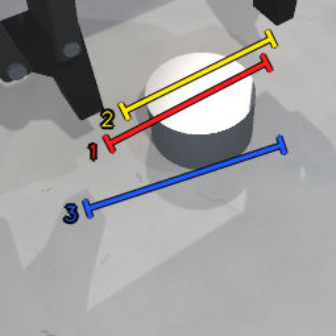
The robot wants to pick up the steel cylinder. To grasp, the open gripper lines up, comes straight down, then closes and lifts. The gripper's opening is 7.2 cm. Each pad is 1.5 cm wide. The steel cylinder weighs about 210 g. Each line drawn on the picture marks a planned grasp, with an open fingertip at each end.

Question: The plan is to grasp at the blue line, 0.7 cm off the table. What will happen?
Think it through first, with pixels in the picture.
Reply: Open fingertips: (87, 208) and (281, 145)
Way in: clear.
The fingers overlap it by 1.5 cm from their tips.
They only catch its edge, so the first finger pushes it aside.
Answer: A finger catches its edge, and pushes it aside.
